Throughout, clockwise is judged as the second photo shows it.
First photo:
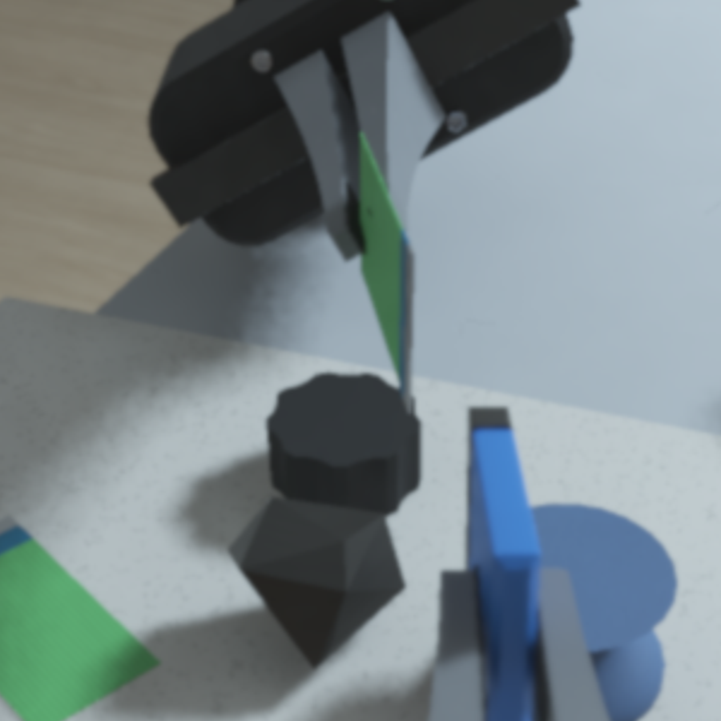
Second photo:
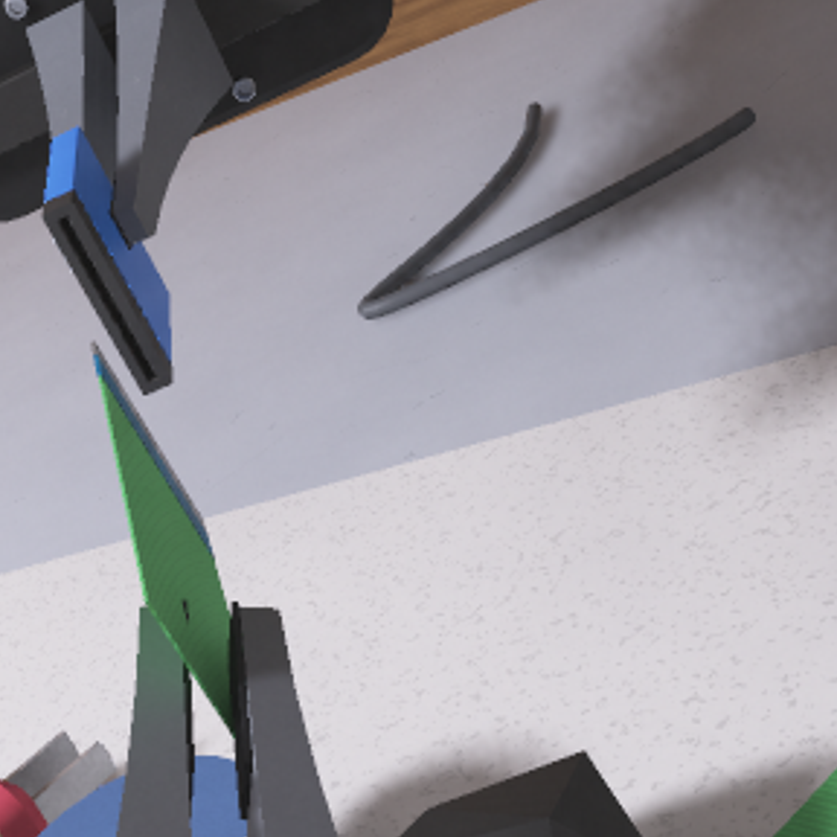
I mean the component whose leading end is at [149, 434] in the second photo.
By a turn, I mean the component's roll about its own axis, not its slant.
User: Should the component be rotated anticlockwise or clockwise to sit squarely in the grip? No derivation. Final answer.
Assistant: Clockwise
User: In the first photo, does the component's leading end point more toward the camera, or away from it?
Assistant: Toward
